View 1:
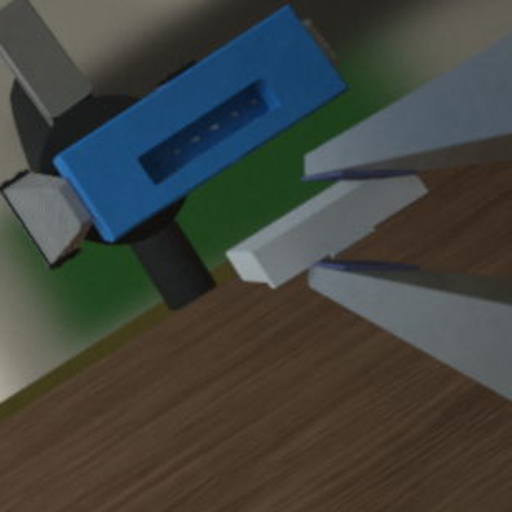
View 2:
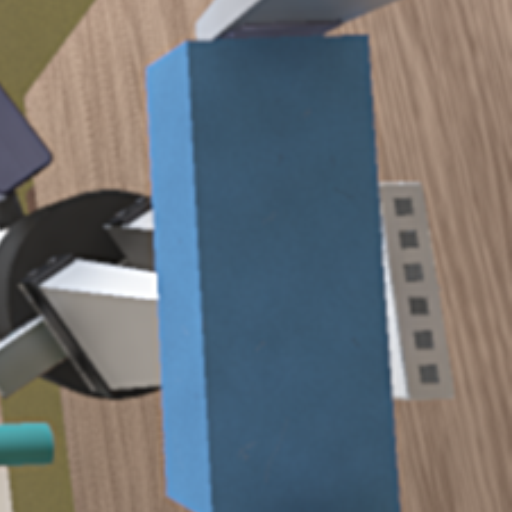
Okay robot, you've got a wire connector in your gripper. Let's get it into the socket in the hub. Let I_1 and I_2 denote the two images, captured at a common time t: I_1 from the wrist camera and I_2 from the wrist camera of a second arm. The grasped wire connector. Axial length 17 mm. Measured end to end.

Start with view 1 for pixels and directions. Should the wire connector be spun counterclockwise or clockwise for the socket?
Counterclockwise
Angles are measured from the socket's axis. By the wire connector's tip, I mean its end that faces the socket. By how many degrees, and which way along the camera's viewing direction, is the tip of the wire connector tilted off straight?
3.0° toward the camera
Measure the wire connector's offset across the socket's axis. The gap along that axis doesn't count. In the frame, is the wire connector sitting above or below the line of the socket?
Below
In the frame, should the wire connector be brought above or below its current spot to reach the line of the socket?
Above
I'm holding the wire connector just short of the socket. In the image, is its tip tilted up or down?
Down
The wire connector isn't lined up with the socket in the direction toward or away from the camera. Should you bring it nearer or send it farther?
Nearer
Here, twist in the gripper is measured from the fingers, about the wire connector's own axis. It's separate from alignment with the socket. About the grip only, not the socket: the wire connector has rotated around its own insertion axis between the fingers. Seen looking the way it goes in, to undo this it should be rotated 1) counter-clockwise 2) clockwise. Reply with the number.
2
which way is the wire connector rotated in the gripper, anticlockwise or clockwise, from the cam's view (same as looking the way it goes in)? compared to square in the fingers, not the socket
anticlockwise
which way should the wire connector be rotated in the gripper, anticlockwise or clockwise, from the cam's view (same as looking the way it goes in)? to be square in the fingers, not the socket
clockwise
